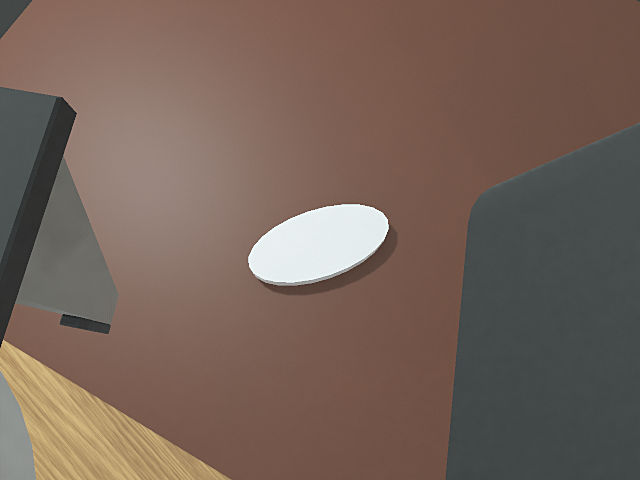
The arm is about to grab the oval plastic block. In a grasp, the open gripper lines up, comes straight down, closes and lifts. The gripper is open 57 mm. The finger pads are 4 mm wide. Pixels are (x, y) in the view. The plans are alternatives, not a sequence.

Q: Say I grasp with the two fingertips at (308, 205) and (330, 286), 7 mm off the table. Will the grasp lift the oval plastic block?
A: Yes

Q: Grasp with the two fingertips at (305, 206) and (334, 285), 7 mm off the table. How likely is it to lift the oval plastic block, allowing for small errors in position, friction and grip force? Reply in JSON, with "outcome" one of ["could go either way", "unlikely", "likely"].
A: {"outcome": "likely"}

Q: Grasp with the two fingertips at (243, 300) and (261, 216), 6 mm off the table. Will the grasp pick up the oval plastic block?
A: No
